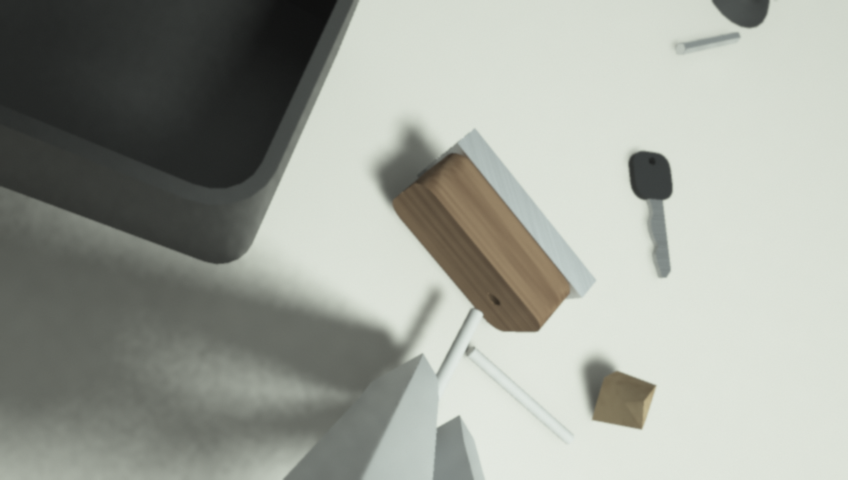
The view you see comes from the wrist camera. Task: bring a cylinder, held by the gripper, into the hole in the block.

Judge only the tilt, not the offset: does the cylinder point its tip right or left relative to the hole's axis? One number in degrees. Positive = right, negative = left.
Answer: -14

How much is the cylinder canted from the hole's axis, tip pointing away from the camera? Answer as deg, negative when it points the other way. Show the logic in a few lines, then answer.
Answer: If it were straight, the cylinder would be seen about 68° from end-on
It's seen about 74° from end-on
Its tail end leans 74 - 68 = 6° away from the camera, so its tip points toward the camera
Final answer: -6

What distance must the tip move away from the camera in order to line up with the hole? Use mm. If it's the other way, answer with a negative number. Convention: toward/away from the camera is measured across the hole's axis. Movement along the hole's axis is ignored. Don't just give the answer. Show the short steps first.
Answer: Tip at [476, 311], hole at [493, 299]
Gap along the axis ≈ 7.6 mm
Pushed straight in, it lands at [492, 294]
Its miss has a component of 3.0 px toward the camera
Scale that way ≈ 1.31 px/mm
Offset = 3.0 / 1.31 = 2.3 mm
Final answer: 2.3

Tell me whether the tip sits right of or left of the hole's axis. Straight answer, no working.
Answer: left

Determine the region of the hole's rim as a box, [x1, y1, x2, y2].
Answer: [487, 293, 500, 305]

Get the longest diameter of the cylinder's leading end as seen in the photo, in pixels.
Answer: 14 px

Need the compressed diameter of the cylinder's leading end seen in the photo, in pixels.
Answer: 4 px

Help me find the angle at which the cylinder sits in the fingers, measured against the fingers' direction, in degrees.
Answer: 67°

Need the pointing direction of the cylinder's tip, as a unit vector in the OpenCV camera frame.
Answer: [0.48, -0.80, 0.35]

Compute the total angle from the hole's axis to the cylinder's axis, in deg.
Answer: 15°
